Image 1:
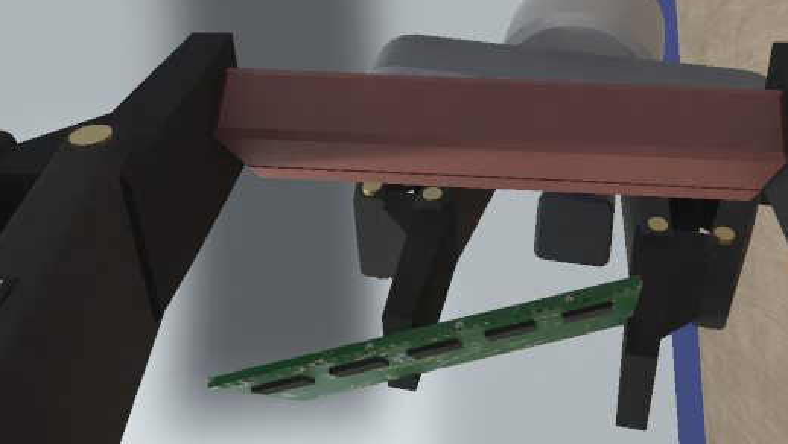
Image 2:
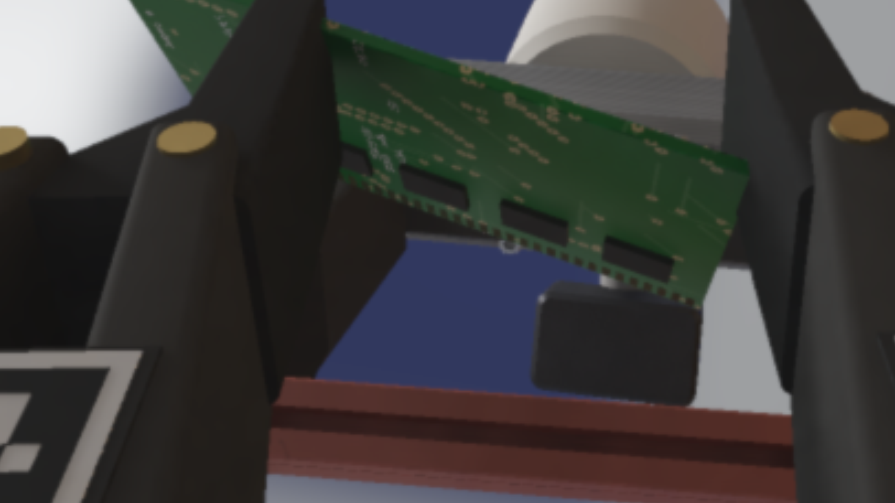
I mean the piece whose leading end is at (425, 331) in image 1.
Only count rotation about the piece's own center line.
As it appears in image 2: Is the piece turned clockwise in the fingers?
Yes

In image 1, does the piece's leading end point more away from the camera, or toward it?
Toward

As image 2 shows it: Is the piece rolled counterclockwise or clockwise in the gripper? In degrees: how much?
21° clockwise

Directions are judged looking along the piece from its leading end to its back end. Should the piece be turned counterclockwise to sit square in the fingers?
No

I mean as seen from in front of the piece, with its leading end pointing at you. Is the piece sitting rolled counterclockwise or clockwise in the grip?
Counterclockwise
